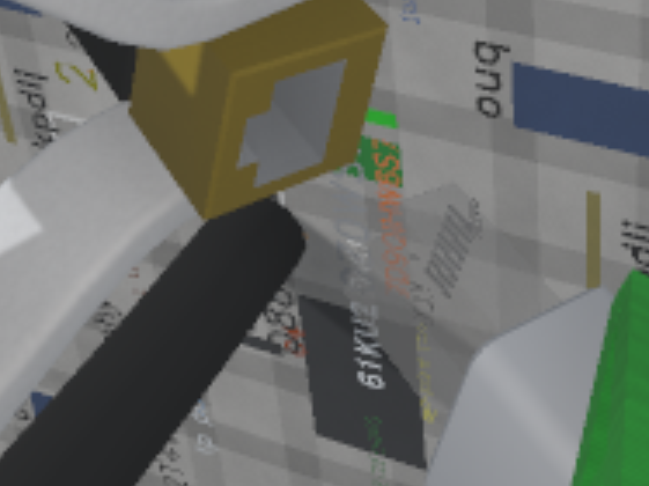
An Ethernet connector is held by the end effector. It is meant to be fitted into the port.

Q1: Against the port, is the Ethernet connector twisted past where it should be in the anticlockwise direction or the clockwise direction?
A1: clockwise
